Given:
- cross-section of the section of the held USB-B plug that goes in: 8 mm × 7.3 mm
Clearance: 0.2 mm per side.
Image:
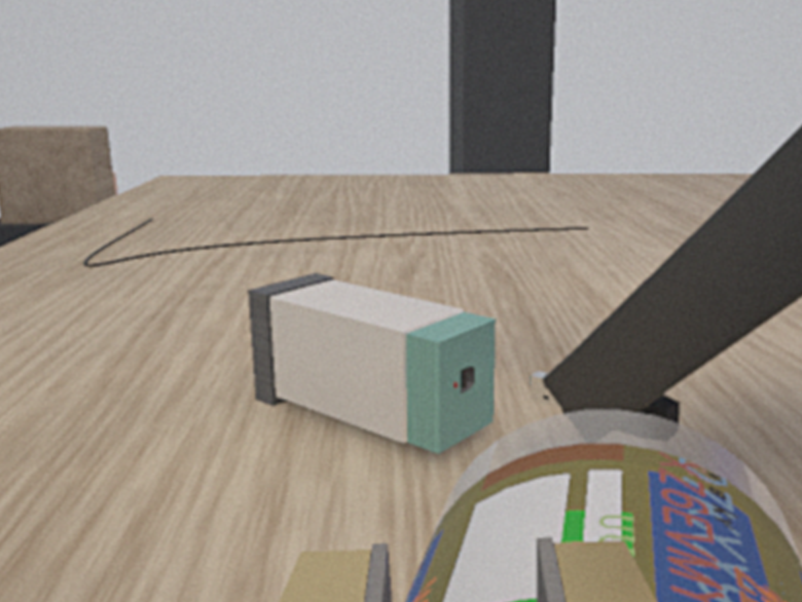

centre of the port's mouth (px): [467, 378]
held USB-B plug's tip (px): [536, 384]
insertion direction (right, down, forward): [-0.79, -0.18, 0.59]
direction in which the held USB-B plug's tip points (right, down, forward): [-0.78, -0.17, 0.60]
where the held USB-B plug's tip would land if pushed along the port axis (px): [472, 366]

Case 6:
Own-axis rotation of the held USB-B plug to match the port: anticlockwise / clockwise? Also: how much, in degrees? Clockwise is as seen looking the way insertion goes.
Can't tell exactly from this view: probably between 4.0° clockwise and 29.0° anticlockwise. I'd look again from closer, or from another side.

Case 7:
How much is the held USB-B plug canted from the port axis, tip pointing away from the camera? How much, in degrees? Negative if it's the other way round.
1.1

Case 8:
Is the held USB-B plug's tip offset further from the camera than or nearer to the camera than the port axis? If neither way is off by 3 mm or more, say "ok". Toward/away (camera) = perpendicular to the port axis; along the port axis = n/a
ok

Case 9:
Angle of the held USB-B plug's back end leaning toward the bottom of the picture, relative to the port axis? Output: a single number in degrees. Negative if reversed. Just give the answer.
-0.3
